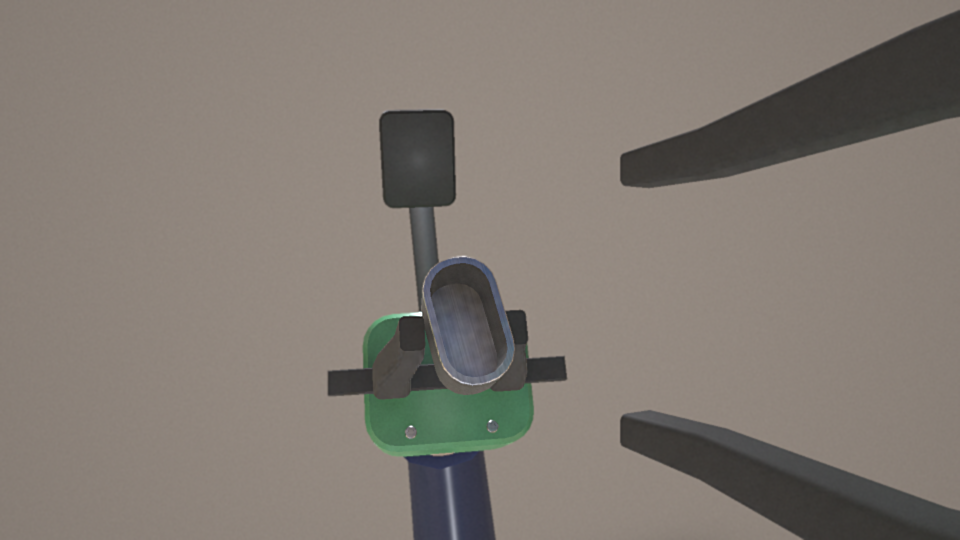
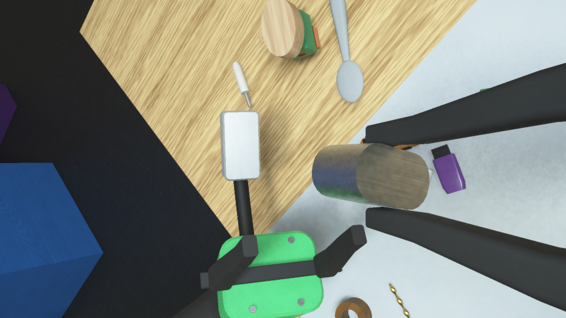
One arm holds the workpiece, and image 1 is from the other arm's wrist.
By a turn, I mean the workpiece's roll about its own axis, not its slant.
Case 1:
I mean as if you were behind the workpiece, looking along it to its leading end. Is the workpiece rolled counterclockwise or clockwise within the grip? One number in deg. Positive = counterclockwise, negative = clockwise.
-11
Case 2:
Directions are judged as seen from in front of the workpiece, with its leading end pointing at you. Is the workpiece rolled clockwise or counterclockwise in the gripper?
Counterclockwise
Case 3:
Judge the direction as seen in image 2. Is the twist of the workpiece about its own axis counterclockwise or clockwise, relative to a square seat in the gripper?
Clockwise
